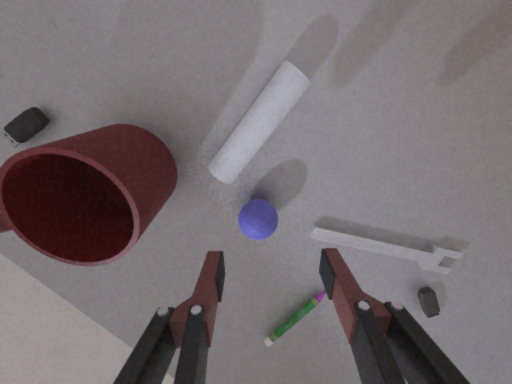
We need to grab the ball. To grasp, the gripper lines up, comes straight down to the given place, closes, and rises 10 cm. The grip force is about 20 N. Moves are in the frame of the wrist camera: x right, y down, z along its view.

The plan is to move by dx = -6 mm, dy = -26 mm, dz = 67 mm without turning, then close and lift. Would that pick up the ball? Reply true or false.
true
